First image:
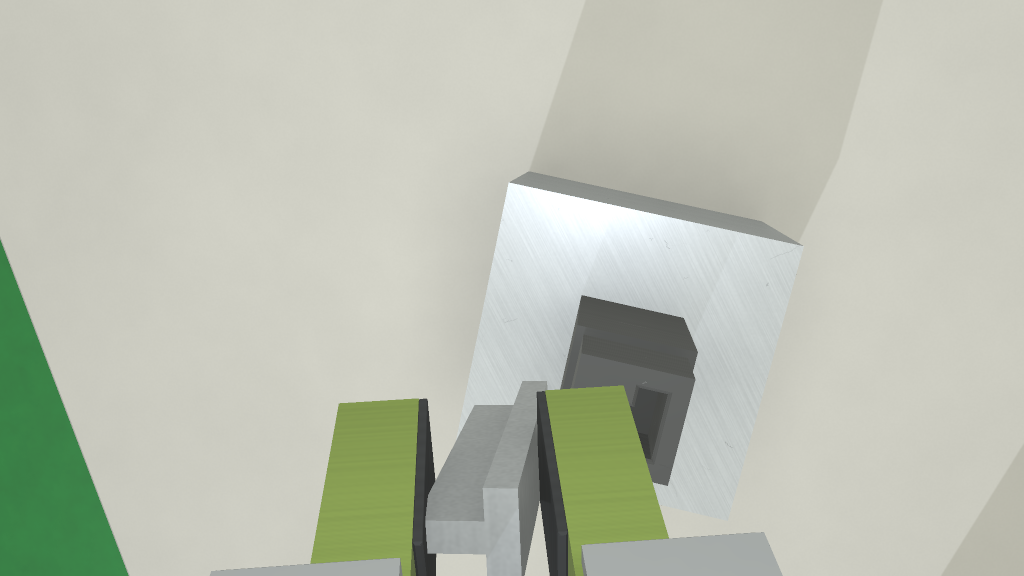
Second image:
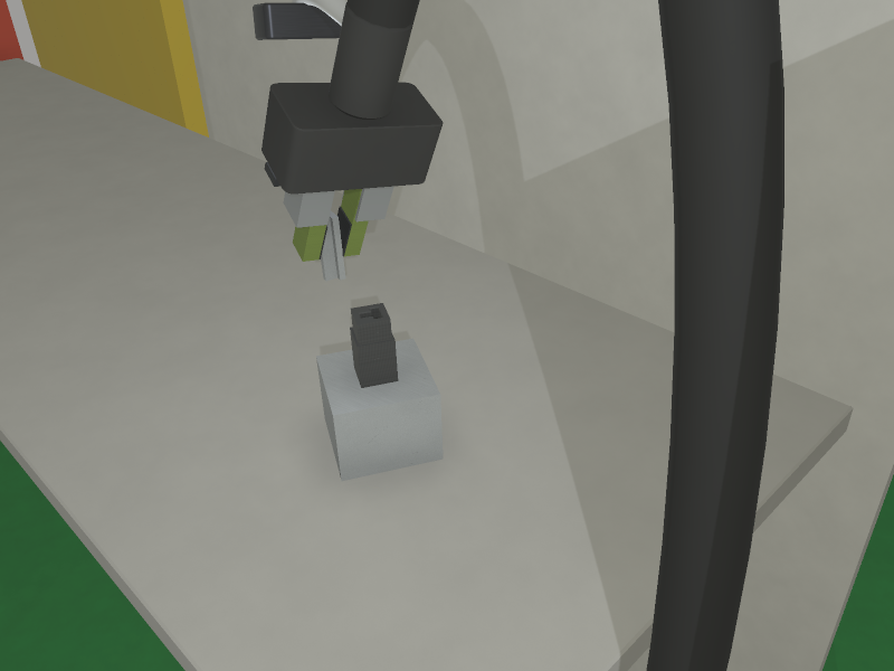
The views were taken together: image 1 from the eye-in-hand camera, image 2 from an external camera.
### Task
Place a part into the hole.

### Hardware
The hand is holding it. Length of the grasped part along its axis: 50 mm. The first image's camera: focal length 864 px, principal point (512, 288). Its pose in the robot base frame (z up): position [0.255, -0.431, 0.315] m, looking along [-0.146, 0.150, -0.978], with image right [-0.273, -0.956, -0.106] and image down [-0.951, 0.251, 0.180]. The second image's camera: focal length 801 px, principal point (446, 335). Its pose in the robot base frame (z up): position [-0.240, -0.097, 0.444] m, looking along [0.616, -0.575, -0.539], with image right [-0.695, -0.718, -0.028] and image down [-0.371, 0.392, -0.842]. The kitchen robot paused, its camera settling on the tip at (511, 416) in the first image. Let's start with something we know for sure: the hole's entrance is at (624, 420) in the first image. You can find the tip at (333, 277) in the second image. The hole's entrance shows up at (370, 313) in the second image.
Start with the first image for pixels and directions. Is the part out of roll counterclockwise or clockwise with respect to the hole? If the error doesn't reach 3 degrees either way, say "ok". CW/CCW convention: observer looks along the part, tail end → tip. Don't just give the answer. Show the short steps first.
Across its tip, its midline runs from (474, 417) to (548, 416)
Matched to the hole, that would run from (475, 408) to (547, 425)
So it's rolled about 14° counterclockwise
Final answer: counterclockwise
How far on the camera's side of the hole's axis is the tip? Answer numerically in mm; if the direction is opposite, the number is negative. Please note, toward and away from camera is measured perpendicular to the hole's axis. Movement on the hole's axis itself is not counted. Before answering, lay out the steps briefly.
The first image: tip at (511, 416), hole at (624, 420)
The second image: tip at (333, 277), hole at (370, 313)
Let g be the gap along the axis, d the offset away from the first image's camera, and s the offset to the right in the first image
s ≈ -23.5 mm
In the first image it looks -1.6 mm out along the axis: 0.33 g + 0.93 d + 0.17 s = -1.6
In the second image it looks 29.6 mm out along the axis: 0.86 g - 0.49 d + 0.14 s = 29.6
Solving: g = 33.0 mm, d = -9.1 mm
Final answer: 9.1
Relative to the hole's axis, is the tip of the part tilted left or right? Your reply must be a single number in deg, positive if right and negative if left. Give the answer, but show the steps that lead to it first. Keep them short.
Tip at (511, 416)
50 mm back along its center line: (468, 536)
If it were straight, that would be at (472, 537)
The difference has a component of 4.0 px left
At about 7.37 px/mm, that's 4.0 / 7.37 = 0.5 mm
Its tail end leans asin(0.5 / 50) = 1° that way, so its tip points right
Final answer: 1
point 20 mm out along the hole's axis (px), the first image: (627, 452)
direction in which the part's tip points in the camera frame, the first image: [0.12, -0.18, 0.98]
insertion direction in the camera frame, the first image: [0.11, -0.18, 0.98]
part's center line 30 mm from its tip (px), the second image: (328, 241)
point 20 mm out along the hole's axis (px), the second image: (368, 291)
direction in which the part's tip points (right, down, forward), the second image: [0.04, 0.84, 0.54]
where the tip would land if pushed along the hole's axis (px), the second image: (337, 314)
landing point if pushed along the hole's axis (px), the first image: (526, 370)
